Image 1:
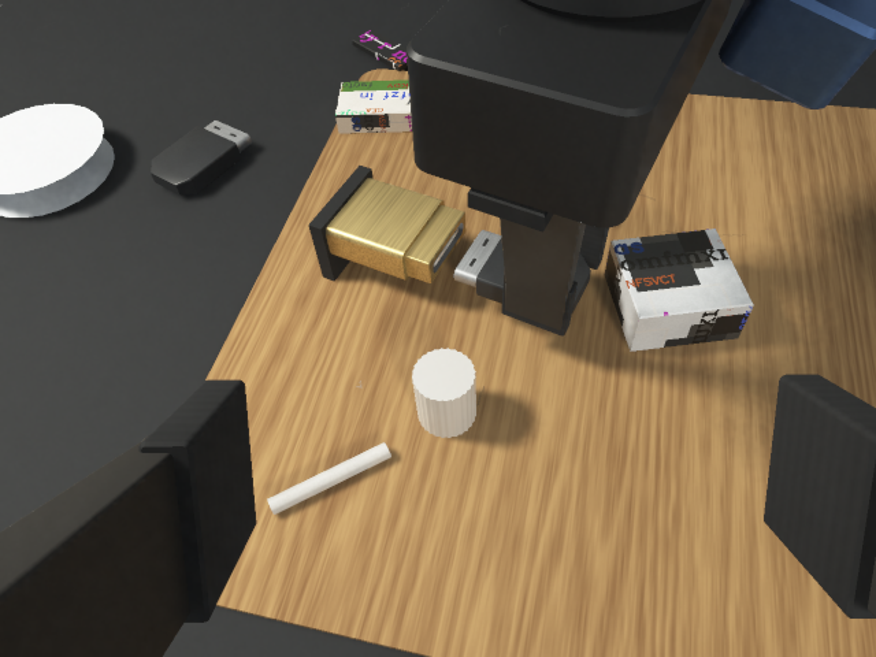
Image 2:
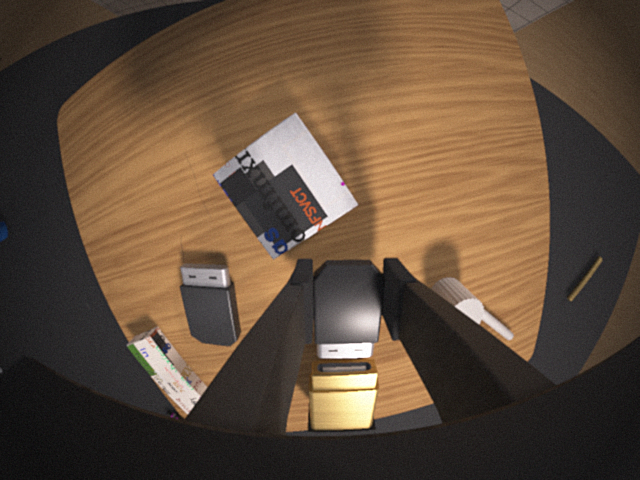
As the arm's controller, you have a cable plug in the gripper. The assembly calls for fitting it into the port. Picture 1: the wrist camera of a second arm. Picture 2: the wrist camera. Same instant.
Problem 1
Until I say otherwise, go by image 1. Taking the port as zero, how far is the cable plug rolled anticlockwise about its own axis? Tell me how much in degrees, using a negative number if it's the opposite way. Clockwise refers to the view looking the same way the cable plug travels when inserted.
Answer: 0
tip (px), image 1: (468, 254)
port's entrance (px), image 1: (448, 247)
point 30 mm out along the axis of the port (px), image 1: (515, 269)
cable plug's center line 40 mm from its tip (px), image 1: (560, 285)
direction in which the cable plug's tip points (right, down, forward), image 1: [-0.88, -0.33, 0.32]
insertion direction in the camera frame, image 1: [-0.89, -0.33, 0.32]
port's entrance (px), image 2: (344, 367)
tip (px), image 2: (345, 353)
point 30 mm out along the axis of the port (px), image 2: (346, 319)
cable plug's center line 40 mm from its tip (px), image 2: (348, 281)
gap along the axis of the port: 9 mm
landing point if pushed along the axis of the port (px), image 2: (344, 367)
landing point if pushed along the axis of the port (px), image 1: (448, 247)
